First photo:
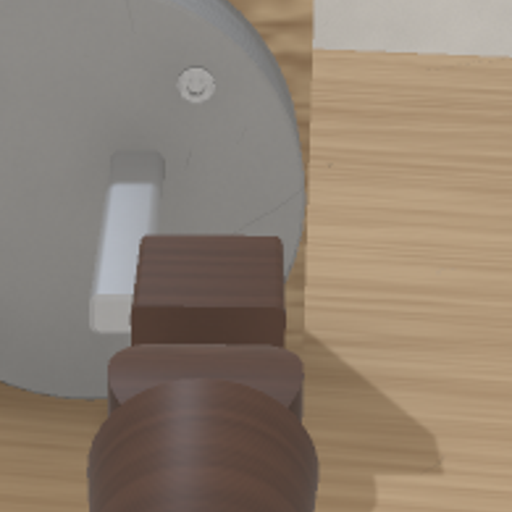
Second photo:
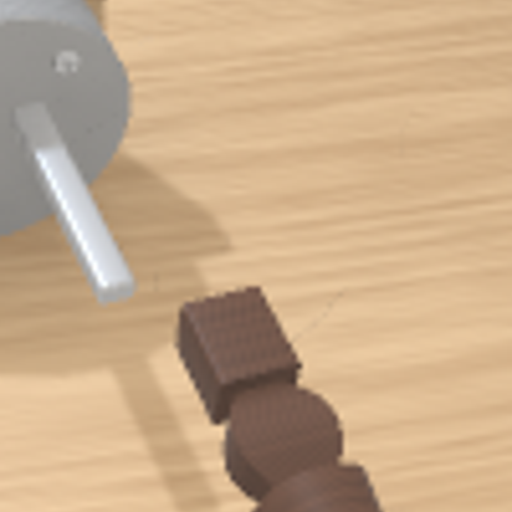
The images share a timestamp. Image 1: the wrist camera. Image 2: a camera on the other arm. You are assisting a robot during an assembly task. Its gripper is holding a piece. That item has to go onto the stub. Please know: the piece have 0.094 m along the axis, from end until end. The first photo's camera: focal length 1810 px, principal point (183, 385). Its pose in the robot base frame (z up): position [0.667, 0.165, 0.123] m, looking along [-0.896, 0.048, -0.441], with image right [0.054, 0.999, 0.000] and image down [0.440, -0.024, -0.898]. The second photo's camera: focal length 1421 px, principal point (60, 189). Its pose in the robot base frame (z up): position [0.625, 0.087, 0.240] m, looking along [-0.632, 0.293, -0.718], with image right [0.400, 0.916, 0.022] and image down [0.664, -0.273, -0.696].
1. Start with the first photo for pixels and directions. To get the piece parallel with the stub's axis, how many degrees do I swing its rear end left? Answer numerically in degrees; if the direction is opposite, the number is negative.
-1
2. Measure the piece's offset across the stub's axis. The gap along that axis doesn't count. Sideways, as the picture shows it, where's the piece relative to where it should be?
Too far right
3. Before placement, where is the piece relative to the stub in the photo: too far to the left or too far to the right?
It's too far to the right.
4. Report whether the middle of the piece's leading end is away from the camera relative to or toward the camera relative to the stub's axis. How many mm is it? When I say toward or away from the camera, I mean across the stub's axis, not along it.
Toward, 12.0 mm
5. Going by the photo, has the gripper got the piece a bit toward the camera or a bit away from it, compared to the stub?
A bit toward the camera, 12.0 mm.
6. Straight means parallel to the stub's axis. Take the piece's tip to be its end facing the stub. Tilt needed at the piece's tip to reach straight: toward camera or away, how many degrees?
Away, 2°
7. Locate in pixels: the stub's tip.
(120, 316)
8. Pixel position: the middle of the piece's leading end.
(211, 289)
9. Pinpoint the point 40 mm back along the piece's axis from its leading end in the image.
(202, 491)
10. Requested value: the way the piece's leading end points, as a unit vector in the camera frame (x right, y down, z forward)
[0.03, -0.47, 0.88]
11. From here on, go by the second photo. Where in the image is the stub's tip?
(117, 294)
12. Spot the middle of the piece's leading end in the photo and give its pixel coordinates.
(216, 315)
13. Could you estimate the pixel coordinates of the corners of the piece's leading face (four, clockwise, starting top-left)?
(180, 303), (259, 283), (250, 326), (173, 346)
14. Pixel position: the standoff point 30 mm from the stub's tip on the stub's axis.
(182, 422)
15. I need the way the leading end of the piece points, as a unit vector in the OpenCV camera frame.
[-0.32, -0.71, 0.63]
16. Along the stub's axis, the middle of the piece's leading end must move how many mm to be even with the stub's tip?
18.5 mm
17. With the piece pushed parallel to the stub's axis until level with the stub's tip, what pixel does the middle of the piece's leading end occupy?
(174, 239)
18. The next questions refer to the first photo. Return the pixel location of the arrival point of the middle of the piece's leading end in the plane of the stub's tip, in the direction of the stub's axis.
(211, 224)
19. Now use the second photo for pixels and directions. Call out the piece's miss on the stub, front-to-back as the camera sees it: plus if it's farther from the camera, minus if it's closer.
-6.9 mm
